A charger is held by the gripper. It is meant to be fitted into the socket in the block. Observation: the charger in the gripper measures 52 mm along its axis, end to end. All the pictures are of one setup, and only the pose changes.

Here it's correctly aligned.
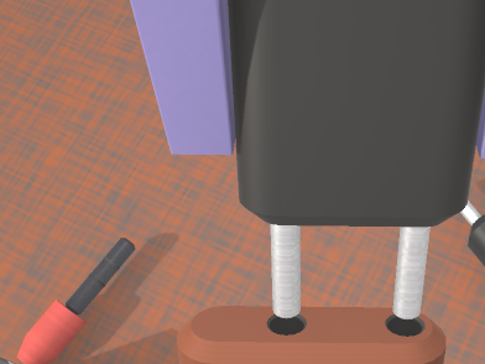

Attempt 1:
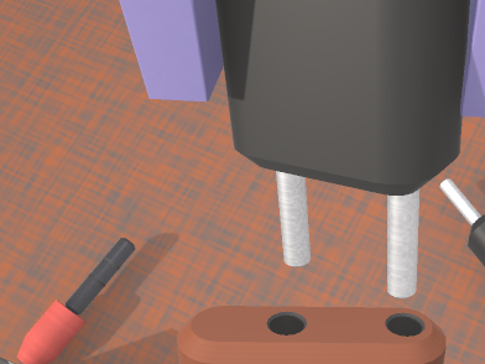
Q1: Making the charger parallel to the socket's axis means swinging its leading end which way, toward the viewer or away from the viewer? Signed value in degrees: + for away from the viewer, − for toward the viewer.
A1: 0

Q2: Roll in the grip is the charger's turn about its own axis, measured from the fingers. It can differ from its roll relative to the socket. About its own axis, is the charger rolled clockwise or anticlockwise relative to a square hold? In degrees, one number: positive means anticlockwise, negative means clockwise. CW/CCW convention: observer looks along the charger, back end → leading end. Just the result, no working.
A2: -26

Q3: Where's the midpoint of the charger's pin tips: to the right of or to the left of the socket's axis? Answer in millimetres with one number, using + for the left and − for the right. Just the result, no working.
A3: 0.1

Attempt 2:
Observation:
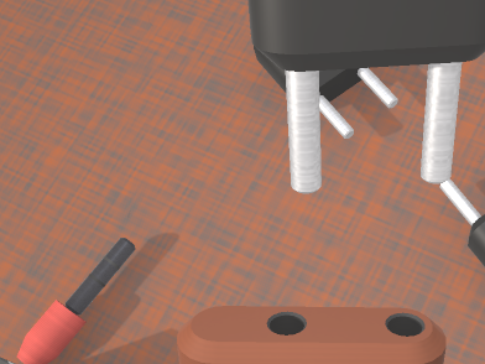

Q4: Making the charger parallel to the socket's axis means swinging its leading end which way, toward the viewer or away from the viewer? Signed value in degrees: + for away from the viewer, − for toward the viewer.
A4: -2

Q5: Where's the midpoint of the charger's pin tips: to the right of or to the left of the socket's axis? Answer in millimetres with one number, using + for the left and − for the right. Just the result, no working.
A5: -2.7
